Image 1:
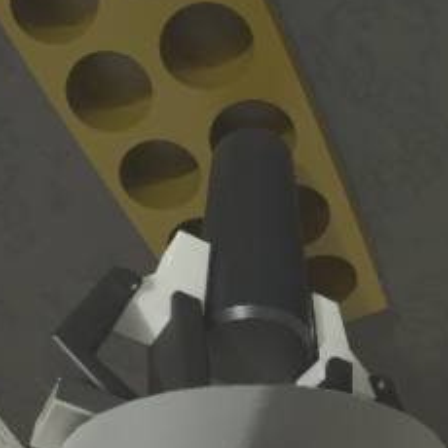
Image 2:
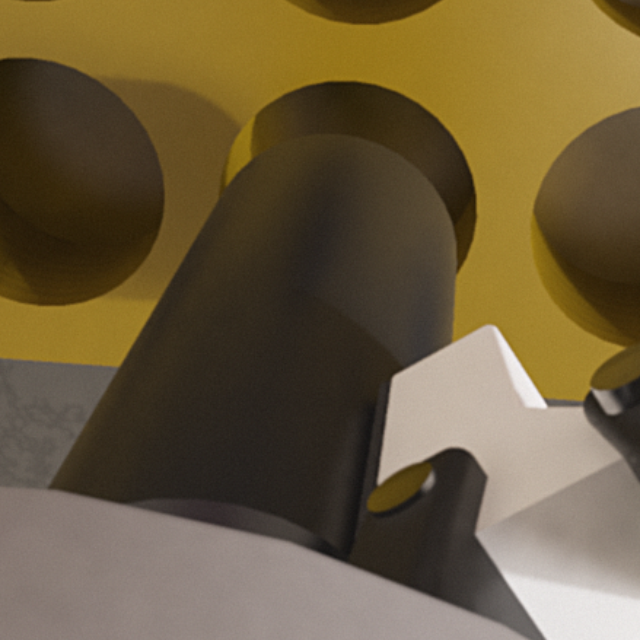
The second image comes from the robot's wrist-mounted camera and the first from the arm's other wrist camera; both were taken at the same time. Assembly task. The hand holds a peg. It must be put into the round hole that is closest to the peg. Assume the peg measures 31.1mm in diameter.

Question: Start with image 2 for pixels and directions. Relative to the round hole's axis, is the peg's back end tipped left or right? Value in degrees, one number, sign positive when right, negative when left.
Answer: 0
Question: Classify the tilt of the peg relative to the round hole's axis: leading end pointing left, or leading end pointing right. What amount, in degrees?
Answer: 0°
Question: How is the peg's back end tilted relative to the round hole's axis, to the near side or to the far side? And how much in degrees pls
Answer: Near side, 1°
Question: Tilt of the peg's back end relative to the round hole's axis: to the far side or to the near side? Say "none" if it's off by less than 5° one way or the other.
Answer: none
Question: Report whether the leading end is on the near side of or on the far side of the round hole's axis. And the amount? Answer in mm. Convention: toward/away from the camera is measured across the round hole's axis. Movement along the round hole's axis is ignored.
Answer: 0 mm
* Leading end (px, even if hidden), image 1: (252, 161)
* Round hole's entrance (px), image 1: (252, 139)
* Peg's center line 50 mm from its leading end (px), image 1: (252, 242)
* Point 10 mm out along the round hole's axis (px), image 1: (253, 151)
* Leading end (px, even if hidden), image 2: (334, 250)
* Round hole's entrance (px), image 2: (347, 208)
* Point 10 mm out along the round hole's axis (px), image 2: (340, 231)
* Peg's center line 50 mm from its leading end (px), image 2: (282, 423)
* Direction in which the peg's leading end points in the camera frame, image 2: [0.03, -0.37, 0.93]
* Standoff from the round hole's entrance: 18 mm
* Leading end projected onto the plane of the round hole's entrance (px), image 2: (348, 207)
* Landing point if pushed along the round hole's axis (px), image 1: (252, 139)
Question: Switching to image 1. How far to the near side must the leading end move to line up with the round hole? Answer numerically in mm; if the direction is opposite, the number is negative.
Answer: 0
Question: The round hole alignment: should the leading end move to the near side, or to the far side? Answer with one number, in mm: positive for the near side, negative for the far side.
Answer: 0
